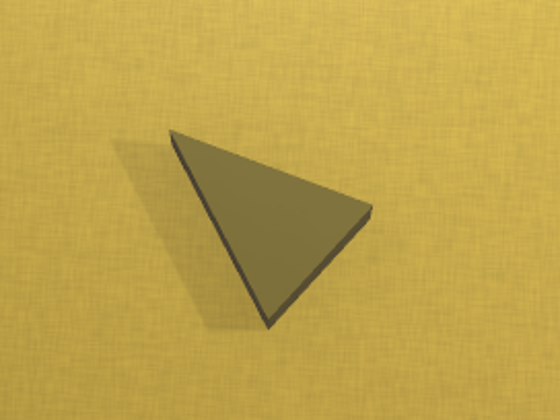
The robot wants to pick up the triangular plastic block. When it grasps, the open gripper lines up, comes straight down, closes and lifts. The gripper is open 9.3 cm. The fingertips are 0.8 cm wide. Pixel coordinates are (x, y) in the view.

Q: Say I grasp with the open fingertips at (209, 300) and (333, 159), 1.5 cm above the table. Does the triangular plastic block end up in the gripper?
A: Yes
